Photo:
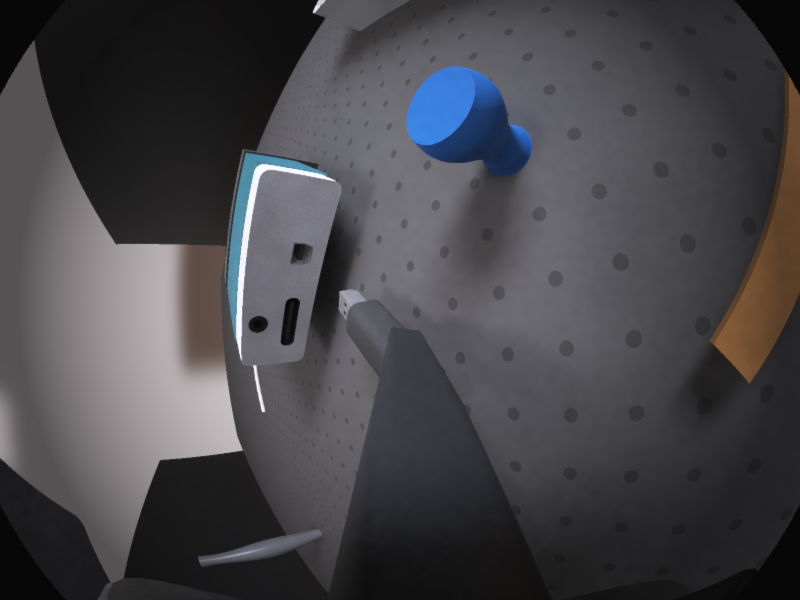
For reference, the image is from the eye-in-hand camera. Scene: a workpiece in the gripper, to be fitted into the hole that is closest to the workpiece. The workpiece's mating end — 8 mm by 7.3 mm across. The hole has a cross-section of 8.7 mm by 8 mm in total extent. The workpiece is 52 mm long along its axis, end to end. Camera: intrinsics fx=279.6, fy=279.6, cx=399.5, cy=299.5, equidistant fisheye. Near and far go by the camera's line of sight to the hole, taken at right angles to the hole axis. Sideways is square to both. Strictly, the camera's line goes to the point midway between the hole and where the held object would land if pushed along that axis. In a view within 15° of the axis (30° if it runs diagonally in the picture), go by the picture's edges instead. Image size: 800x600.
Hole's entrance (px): (301, 254)
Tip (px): (347, 298)
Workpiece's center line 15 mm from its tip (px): (366, 322)
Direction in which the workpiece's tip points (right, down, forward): [-0.55, -0.52, 0.66]
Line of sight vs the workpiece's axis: 41°
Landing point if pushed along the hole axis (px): (322, 266)
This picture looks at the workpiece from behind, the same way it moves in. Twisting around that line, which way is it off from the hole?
Counterclockwise.
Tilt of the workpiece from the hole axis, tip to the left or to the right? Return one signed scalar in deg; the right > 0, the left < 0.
0
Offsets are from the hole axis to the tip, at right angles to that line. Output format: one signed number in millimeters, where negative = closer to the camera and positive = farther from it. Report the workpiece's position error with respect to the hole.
11
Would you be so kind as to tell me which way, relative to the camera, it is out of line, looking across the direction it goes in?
Away from the camera
